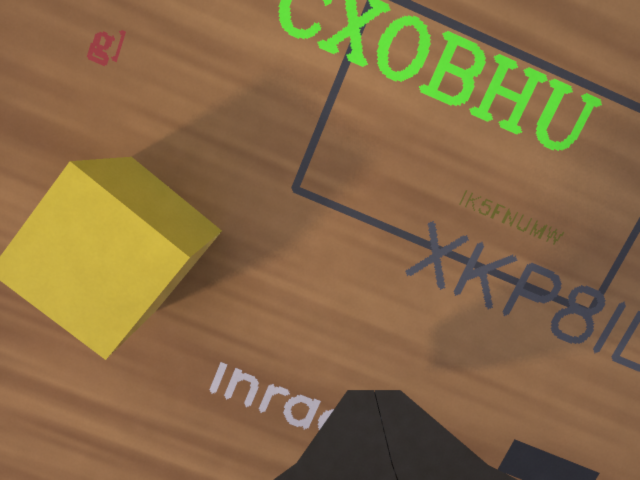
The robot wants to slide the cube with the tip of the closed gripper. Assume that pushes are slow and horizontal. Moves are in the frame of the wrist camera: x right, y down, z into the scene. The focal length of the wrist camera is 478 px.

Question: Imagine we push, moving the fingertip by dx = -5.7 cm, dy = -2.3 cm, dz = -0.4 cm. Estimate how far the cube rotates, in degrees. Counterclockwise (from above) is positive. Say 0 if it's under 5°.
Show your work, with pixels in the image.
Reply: The push goes from [373, 410] to [116, 311].
In the image, it goes mostly left.
The center of mass is at [119, 248].
The push's line passes below the center of mass.
Pushing left, below the center of mass, turns it clockwise.
Answer: -41
